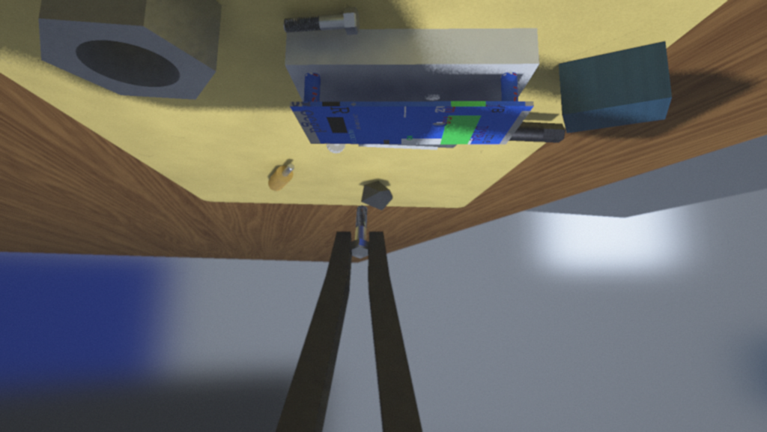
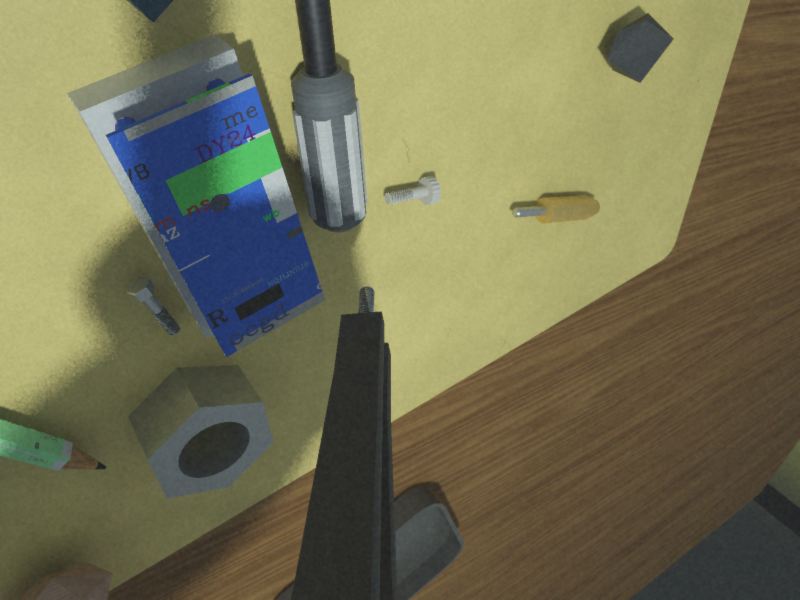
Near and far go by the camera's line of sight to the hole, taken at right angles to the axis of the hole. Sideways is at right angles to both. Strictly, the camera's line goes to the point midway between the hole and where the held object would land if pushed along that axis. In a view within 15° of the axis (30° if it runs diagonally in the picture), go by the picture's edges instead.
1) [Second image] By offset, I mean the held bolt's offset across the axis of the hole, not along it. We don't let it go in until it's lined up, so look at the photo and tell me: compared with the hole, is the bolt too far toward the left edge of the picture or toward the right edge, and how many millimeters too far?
Toward the right edge, 11.8 mm
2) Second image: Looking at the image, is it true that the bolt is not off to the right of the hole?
No
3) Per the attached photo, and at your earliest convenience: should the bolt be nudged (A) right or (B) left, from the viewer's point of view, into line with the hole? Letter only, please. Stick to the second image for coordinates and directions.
B
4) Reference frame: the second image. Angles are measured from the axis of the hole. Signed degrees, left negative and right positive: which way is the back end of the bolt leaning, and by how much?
-32.1°
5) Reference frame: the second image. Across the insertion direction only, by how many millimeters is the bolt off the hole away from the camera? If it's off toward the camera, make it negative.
+32.5 mm
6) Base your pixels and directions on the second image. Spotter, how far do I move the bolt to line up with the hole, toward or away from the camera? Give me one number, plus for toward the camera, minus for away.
+32.5 mm
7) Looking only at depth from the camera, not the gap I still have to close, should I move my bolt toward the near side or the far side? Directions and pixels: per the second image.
Toward the near side.
